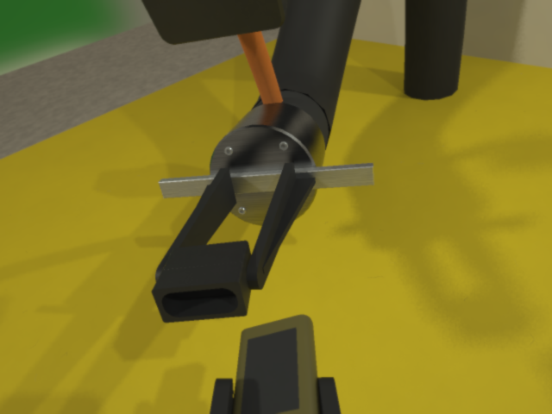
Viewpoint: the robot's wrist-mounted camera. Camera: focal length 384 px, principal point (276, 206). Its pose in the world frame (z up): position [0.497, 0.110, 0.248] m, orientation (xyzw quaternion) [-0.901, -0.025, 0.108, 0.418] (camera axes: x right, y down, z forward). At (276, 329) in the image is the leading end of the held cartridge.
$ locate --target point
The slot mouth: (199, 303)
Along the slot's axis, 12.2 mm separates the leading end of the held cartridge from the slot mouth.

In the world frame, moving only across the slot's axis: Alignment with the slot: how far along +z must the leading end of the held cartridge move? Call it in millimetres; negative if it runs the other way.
3.7

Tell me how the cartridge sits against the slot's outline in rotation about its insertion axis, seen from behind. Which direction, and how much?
Counterclockwise, 12 degrees

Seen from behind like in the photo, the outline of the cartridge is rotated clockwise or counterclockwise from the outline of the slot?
counterclockwise

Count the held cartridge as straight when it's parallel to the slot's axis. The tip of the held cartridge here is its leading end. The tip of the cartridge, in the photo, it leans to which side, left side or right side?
left

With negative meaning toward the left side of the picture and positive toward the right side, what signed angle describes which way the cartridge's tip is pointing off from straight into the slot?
-3°

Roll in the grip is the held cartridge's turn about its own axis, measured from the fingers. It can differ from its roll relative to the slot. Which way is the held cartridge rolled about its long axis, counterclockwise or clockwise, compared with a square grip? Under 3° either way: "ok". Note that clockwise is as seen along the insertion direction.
counterclockwise

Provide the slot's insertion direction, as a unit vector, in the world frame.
[-0.12, 0.97, -0.21]

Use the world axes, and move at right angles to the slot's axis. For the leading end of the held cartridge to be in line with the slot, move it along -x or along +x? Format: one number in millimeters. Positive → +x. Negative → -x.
-28.3

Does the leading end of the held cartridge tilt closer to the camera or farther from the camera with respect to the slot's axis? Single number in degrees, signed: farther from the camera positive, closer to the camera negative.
-3

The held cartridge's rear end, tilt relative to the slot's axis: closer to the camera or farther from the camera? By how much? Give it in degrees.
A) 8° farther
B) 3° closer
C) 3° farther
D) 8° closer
C

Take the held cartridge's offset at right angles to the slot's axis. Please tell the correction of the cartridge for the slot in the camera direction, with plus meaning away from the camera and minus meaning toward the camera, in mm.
+6.6 mm

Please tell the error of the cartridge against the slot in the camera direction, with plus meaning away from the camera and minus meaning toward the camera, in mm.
-6.6 mm

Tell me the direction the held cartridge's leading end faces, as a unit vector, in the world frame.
[-0.15, 0.98, -0.14]

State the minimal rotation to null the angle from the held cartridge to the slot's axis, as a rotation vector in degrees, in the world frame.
[-4, -1, -1]

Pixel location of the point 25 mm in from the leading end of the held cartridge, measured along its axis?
(275, 401)

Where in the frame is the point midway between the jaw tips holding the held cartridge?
(274, 382)

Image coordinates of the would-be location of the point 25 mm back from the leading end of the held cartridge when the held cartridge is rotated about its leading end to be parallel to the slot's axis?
(272, 397)

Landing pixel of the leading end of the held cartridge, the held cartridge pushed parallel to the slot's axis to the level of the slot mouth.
(278, 303)

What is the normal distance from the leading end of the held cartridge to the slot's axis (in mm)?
28.6 mm
